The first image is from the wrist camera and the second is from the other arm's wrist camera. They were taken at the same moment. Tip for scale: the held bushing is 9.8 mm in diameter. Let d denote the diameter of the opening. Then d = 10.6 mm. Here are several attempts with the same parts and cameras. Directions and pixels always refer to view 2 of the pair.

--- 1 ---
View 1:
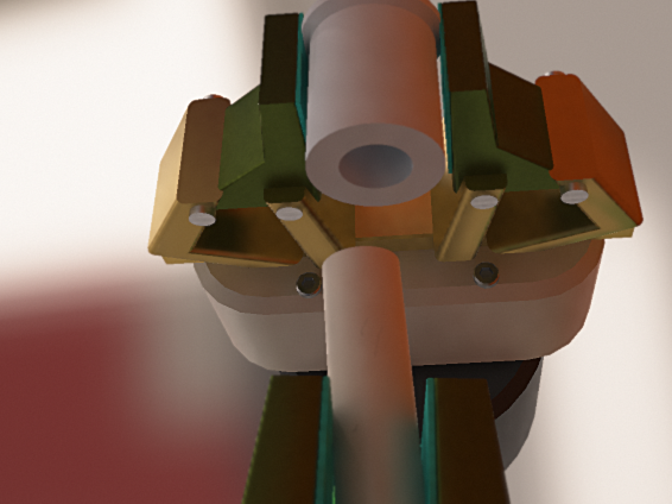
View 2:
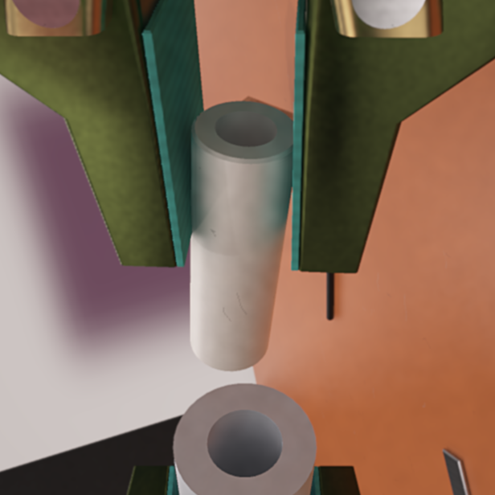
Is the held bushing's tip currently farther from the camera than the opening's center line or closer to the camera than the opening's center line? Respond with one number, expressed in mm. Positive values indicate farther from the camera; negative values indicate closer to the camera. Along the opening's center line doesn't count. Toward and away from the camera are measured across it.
4
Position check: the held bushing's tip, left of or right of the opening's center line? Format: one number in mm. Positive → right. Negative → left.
-2
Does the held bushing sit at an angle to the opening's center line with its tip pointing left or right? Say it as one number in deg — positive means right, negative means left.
-4
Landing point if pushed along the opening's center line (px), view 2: [231, 418]

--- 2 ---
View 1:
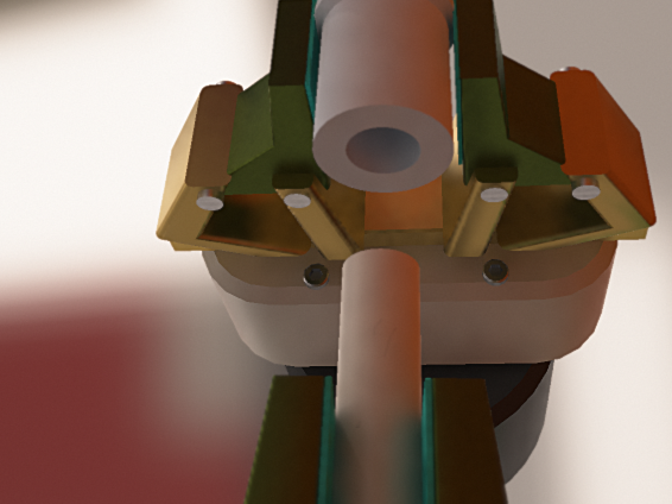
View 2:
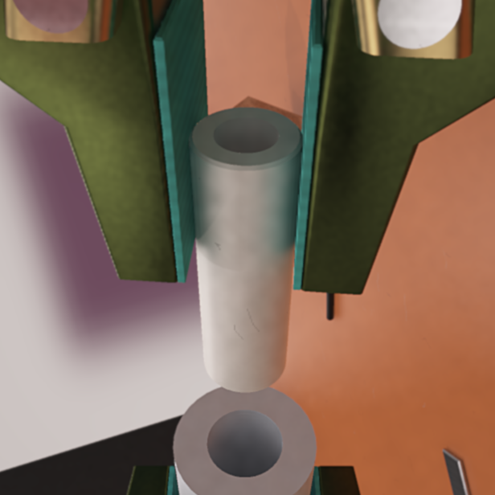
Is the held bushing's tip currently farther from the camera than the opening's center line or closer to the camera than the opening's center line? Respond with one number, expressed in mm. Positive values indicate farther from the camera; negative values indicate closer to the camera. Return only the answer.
0
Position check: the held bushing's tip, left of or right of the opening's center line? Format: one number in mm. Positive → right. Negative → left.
0
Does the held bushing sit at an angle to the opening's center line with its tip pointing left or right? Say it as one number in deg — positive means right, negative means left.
0
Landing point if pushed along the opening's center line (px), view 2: [244, 442]

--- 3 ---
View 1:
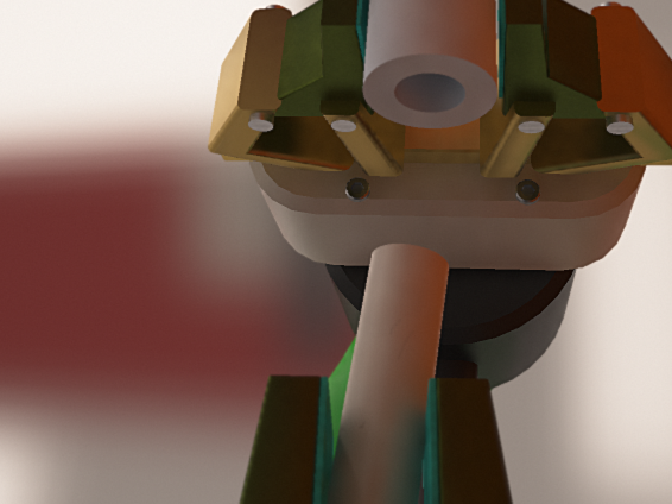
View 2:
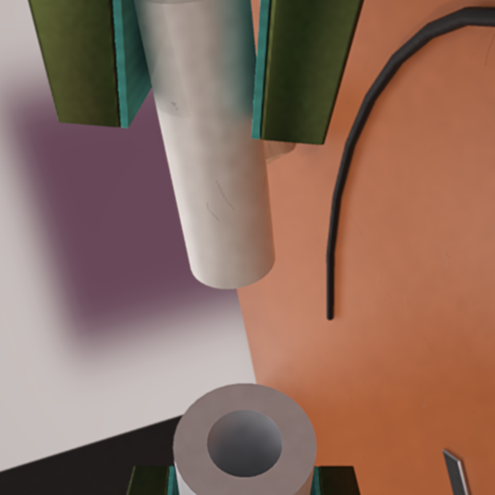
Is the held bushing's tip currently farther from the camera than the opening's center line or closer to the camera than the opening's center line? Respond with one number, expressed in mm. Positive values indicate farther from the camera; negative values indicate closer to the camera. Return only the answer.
6
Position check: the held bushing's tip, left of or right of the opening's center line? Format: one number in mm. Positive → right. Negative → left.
-1
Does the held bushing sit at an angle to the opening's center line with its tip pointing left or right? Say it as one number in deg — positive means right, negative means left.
6
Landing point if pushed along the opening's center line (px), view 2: [235, 404]

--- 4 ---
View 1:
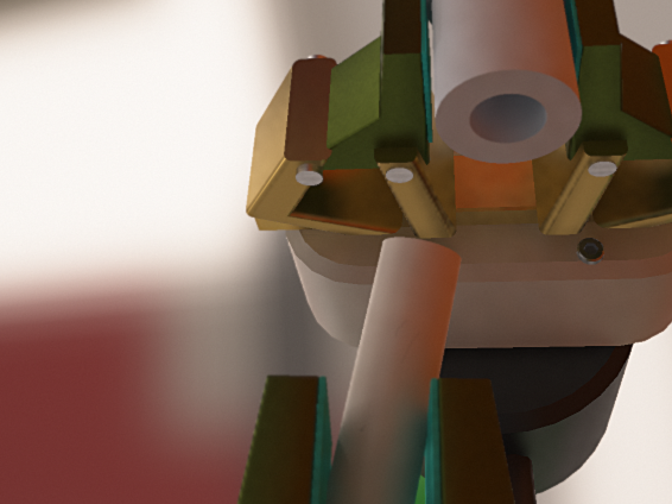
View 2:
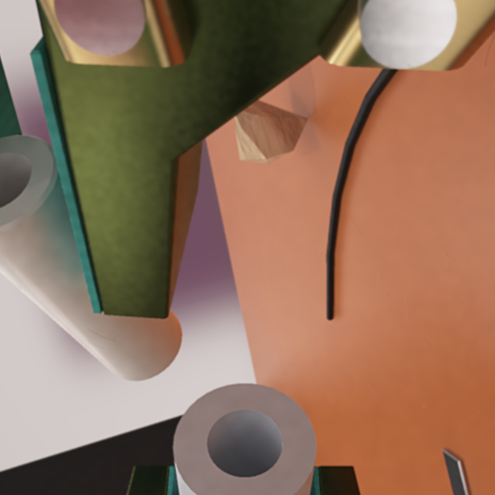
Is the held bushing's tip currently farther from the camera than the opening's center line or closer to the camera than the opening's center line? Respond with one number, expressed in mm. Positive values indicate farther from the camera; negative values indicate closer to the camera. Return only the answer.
2
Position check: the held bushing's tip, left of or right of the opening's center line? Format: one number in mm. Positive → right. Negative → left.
-12
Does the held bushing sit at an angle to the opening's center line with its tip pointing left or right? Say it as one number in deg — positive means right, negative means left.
15
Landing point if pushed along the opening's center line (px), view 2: [159, 436]

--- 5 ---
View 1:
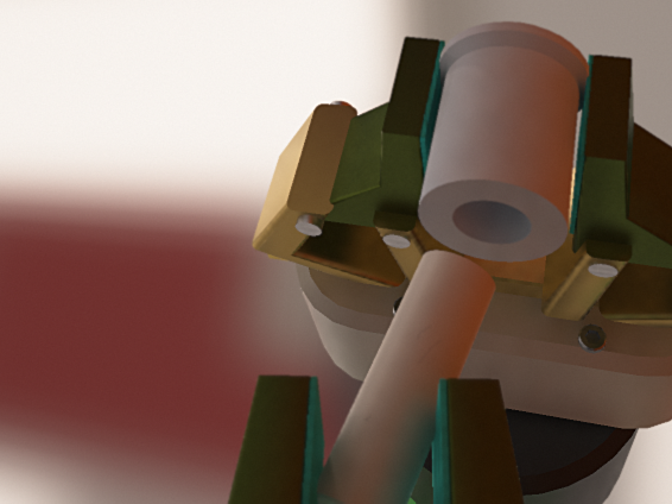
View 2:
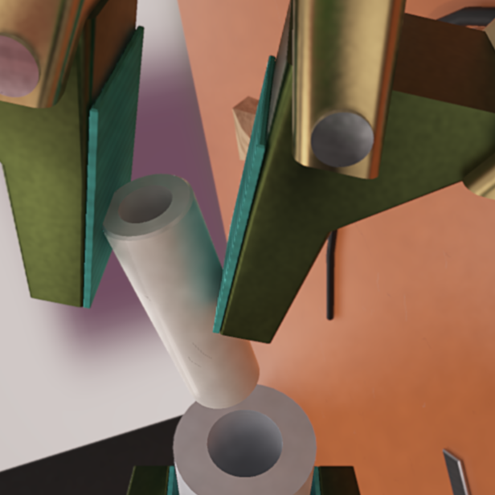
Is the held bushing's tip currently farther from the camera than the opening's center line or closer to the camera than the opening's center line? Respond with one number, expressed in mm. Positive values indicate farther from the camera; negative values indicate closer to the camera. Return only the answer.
4
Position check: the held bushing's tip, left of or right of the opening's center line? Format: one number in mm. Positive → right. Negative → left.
-3
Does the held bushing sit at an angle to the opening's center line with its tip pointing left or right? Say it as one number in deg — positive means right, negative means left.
13
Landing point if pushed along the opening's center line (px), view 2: [225, 418]

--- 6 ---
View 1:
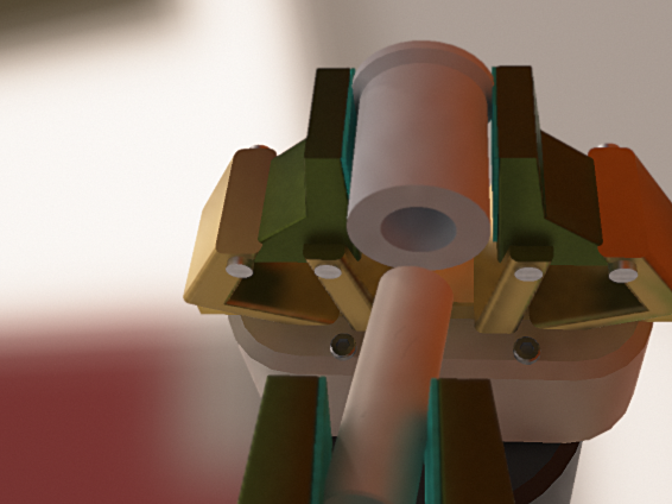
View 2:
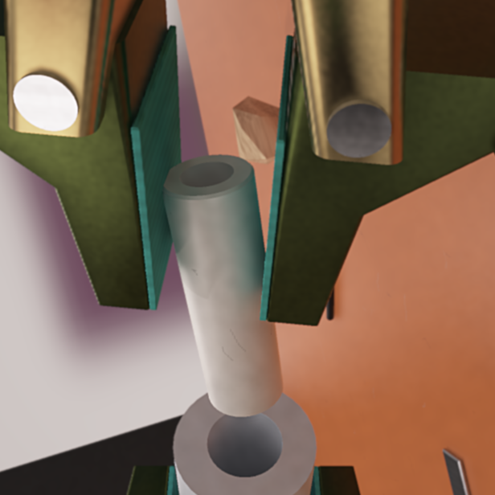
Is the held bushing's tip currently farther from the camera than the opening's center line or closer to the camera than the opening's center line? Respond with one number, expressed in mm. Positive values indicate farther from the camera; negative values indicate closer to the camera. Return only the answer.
1
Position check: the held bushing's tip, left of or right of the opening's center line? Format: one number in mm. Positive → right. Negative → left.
0
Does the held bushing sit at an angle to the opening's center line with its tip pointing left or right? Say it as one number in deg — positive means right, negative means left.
8
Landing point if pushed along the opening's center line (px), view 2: [245, 432]
